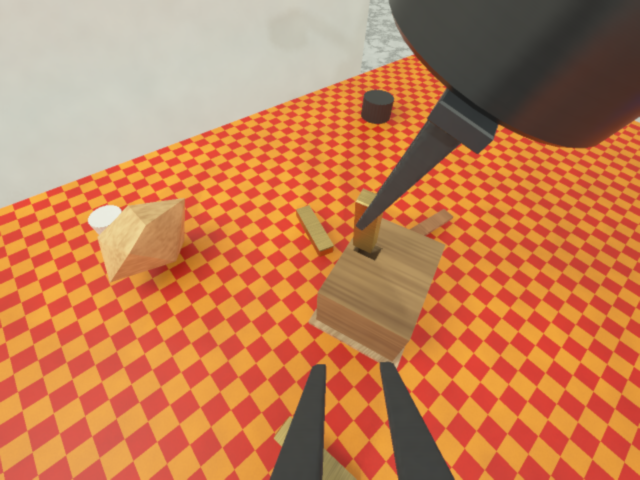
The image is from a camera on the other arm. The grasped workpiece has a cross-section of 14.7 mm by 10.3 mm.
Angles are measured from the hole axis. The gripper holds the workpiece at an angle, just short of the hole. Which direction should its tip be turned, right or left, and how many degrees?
Left, 3 degrees
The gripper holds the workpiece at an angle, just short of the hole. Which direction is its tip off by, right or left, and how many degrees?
Right, 3 degrees
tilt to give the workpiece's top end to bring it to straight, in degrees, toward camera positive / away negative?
-11°
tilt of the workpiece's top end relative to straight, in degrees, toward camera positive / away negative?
+11°
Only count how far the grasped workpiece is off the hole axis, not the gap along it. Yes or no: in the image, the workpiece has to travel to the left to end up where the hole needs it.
No
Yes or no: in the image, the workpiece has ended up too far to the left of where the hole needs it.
Yes
